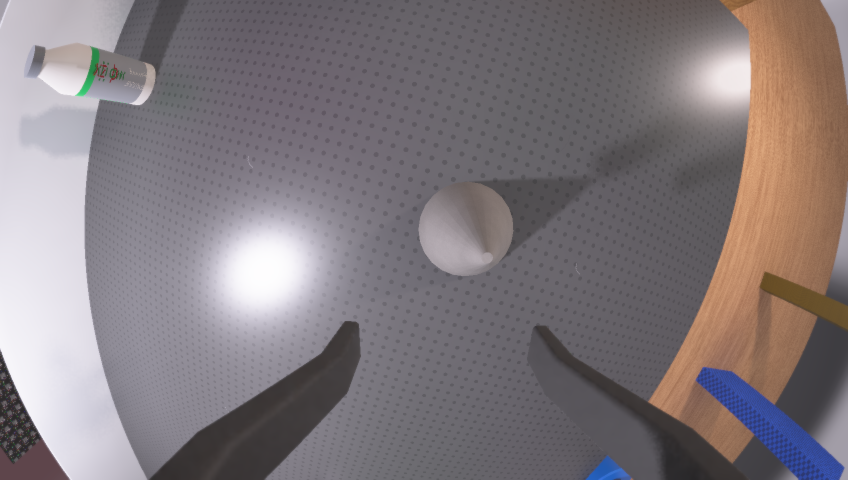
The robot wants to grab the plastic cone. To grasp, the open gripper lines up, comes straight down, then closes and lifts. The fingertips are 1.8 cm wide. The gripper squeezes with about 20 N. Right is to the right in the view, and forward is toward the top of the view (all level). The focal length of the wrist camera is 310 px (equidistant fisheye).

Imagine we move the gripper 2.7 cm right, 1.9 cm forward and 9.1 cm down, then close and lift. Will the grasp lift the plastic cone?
Yes.

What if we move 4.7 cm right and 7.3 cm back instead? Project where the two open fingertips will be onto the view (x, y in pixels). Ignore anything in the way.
[465, 457] and [584, 443]

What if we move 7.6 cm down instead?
[384, 280] and [493, 283]

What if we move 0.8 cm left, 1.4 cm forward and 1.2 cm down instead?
[345, 296] and [508, 302]

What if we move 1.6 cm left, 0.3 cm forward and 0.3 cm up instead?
[320, 336] and [495, 344]
